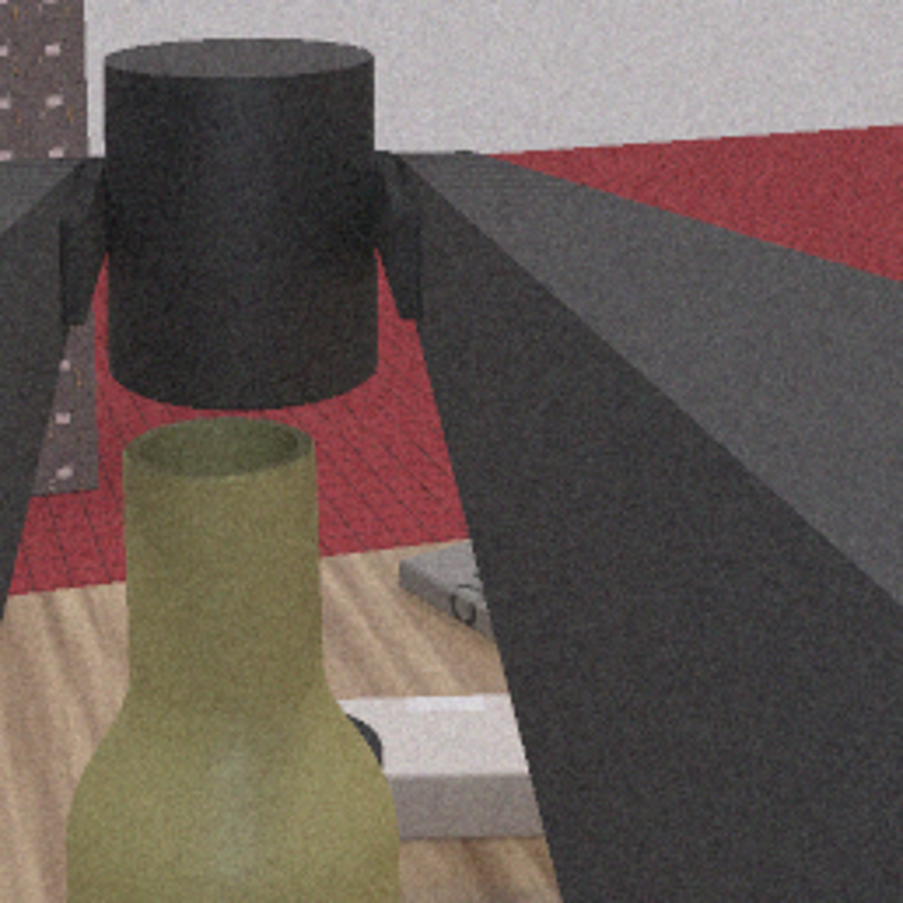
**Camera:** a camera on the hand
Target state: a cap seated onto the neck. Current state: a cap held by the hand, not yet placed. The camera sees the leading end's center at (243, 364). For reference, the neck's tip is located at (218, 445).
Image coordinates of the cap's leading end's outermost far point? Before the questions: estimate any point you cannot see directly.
(241, 322)

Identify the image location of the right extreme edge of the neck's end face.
(315, 441)

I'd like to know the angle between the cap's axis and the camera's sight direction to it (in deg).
72

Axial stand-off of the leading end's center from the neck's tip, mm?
4.7 mm

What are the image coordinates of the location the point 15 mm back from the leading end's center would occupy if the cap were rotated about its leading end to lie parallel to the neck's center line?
(236, 163)

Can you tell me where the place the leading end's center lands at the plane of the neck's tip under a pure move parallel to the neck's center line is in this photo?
(245, 427)

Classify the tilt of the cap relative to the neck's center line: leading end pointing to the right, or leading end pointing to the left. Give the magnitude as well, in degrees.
1° left

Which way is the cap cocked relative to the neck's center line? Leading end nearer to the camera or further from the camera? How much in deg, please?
3° further

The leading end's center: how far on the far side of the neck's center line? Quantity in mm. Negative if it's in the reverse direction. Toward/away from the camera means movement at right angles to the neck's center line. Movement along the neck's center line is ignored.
4.0

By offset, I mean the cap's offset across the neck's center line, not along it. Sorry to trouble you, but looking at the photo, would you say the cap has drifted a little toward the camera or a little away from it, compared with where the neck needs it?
away

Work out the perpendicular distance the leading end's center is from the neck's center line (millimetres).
4.5
